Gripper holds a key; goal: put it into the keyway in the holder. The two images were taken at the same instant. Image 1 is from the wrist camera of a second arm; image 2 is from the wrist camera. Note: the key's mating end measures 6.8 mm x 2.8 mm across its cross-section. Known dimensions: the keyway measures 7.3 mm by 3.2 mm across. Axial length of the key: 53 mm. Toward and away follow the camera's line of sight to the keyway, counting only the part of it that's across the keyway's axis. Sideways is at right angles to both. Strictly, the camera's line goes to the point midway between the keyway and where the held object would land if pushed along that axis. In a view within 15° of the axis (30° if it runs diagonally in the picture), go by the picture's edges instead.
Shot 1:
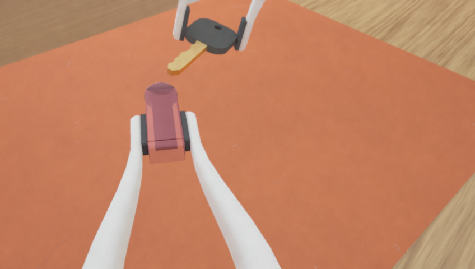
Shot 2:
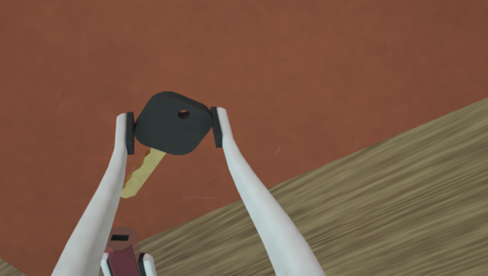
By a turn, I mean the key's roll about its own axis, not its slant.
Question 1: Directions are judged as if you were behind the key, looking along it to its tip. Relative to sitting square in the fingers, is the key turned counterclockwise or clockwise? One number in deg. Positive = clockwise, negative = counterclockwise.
+1.1

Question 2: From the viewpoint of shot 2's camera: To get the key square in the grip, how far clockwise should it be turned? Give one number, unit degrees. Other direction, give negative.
-1.1
